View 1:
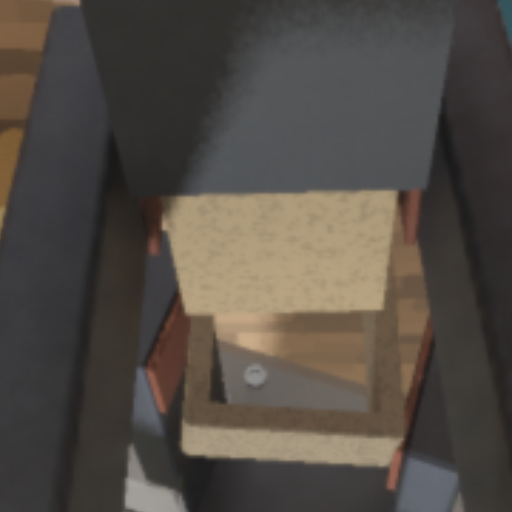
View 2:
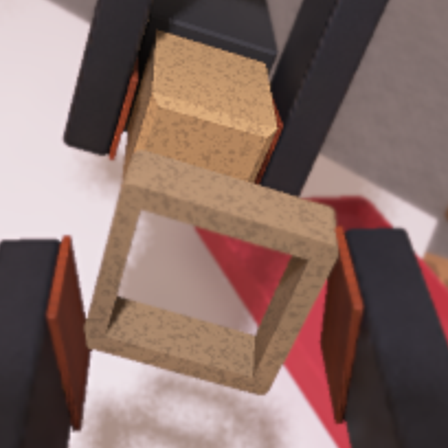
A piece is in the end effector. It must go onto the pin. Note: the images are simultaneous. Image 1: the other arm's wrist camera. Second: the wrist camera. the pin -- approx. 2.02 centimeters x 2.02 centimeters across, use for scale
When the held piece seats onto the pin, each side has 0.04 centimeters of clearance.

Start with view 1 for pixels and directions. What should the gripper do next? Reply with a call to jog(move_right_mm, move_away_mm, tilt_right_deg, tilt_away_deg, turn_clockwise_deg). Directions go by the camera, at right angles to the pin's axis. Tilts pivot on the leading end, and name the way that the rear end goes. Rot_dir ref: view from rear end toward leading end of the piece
jog(-1.2, 0.4, 7, 2, 2)
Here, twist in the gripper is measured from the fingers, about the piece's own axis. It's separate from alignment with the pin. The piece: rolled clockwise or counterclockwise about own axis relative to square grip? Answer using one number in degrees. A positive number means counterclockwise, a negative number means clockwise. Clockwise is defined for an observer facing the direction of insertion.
-17.9
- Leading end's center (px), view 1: [295, 328]
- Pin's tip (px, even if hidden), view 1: [282, 234]
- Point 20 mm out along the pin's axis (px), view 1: [285, 316]
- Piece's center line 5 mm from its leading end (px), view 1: [291, 347]
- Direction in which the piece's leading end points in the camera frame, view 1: [0.09, -0.67, -0.74]
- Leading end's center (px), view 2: [207, 260]
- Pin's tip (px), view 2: [195, 169]
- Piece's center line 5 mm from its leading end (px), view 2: [204, 281]
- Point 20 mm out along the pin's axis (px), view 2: [197, 246]
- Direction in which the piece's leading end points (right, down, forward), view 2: [0.09, -0.61, 0.79]
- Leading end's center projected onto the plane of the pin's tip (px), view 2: [203, 169]
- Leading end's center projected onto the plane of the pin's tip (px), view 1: [293, 236]
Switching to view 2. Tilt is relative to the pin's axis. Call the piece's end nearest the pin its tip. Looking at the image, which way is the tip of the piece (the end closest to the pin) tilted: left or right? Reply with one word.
right
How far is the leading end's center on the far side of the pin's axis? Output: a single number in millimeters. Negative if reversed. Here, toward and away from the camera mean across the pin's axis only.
0
